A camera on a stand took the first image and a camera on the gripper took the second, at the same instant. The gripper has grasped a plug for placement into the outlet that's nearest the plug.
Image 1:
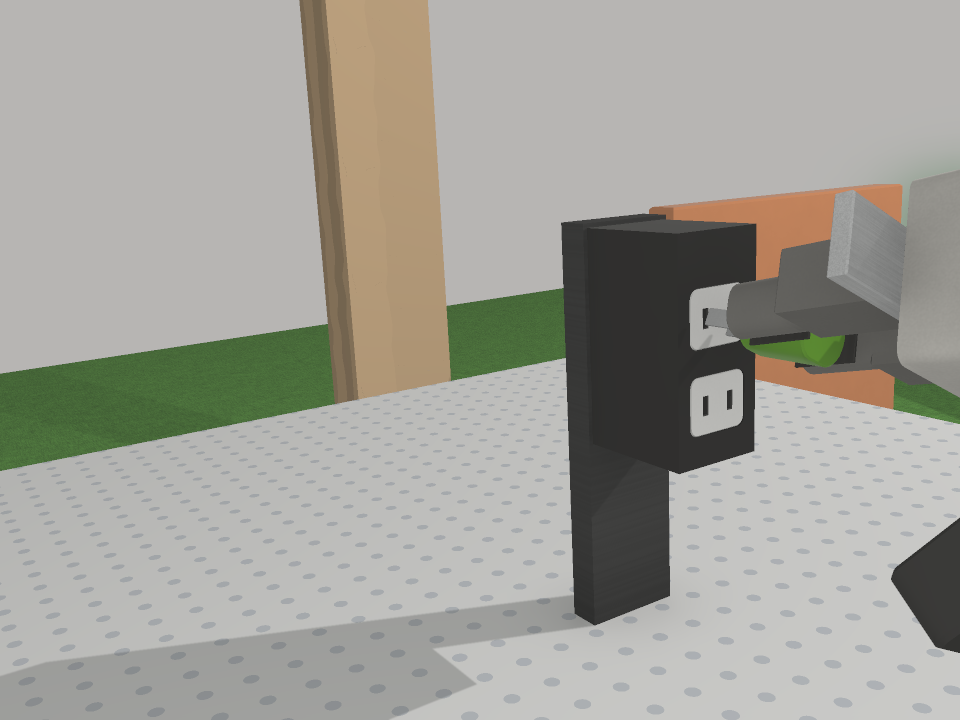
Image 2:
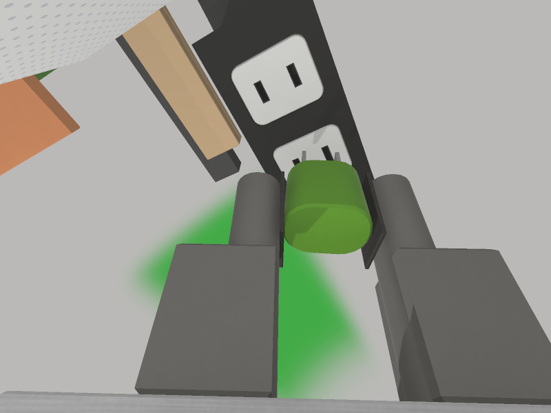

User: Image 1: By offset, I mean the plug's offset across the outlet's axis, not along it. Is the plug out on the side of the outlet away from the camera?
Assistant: No
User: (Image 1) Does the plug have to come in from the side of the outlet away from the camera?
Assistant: No
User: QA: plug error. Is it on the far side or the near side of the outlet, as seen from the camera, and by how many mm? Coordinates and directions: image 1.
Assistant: Near side, 3 mm
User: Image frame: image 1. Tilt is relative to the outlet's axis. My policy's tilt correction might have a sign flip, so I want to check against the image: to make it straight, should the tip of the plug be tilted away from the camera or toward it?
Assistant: The tip should be tilted away from the camera.
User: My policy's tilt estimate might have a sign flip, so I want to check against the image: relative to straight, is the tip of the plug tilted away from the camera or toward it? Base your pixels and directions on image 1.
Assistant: The tip is tilted toward the camera.
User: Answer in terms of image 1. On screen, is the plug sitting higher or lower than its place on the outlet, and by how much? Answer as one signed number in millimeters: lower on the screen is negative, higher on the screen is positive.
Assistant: -2 mm
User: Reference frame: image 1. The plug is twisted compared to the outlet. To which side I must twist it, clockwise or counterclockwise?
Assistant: Counterclockwise
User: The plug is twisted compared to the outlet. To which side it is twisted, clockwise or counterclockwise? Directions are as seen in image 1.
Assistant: Clockwise
